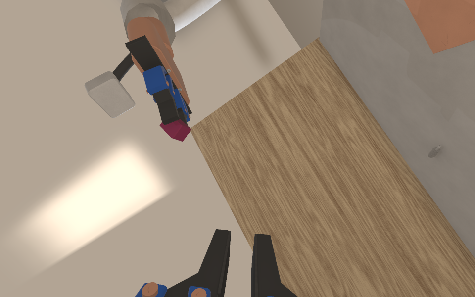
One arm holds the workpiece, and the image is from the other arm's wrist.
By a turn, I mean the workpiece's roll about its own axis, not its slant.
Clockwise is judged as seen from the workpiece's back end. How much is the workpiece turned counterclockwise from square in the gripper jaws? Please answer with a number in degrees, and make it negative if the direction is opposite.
-20
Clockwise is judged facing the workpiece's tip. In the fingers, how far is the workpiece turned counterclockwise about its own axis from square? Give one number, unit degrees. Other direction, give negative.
20
